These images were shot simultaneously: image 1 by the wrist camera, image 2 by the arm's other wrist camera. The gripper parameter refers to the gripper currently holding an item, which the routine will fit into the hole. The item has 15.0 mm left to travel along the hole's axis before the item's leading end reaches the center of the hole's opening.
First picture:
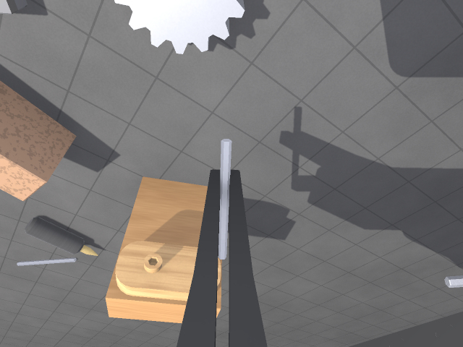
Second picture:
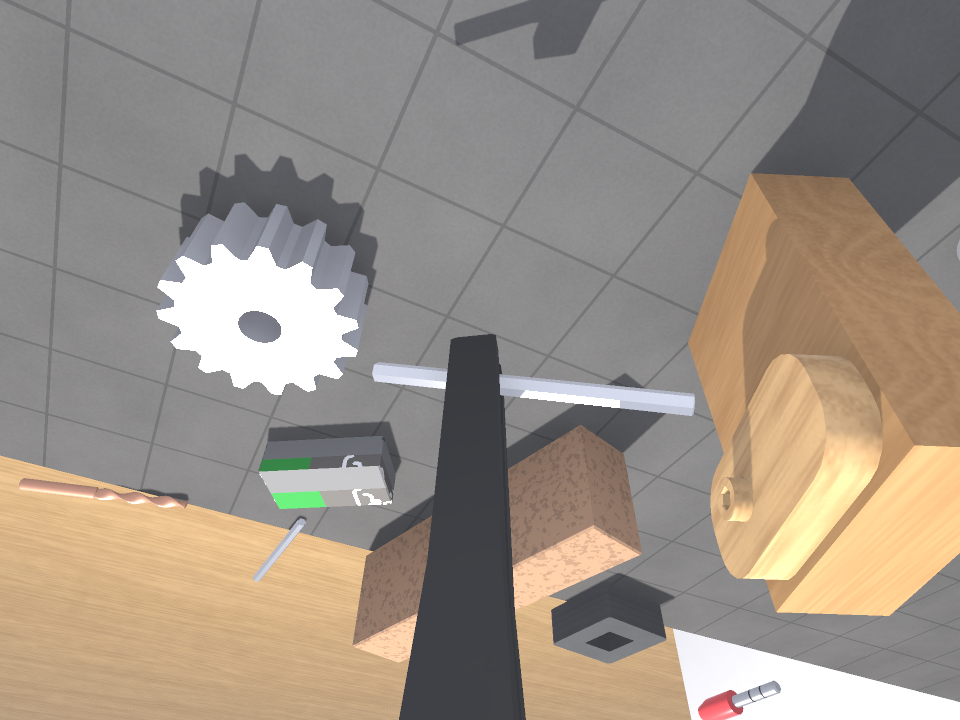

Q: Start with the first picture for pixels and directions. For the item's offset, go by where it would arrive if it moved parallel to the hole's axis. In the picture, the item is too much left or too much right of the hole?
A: Too much right
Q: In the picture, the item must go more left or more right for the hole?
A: More left
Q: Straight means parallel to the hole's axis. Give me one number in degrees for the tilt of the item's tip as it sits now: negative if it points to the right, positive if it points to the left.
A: -11°
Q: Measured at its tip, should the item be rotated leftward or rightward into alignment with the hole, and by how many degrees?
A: Leftward, 11°
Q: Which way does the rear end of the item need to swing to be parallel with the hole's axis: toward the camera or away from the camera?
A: toward
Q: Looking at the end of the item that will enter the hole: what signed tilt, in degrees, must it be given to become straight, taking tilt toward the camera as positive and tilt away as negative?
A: -13°
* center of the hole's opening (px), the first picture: (153, 261)
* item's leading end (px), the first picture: (222, 257)
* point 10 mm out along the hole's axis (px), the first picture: (154, 249)
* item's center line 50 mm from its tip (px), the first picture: (226, 150)
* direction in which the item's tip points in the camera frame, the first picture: [-0.03, 0.87, 0.50]
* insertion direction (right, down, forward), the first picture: [-0.20, 0.71, 0.68]
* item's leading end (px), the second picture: (694, 404)
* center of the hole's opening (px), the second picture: (725, 498)
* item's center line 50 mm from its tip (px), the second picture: (396, 373)
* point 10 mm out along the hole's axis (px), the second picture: (673, 496)
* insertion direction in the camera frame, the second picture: [1.00, 0.04, 0.02]
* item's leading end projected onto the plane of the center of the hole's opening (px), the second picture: (789, 408)
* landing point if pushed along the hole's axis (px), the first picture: (216, 274)
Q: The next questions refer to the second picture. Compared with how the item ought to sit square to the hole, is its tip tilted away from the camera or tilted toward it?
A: Toward it
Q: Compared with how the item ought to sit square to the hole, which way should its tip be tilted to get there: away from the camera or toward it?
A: Away from the camera
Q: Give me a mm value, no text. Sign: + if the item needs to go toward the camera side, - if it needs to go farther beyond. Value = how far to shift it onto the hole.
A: -25
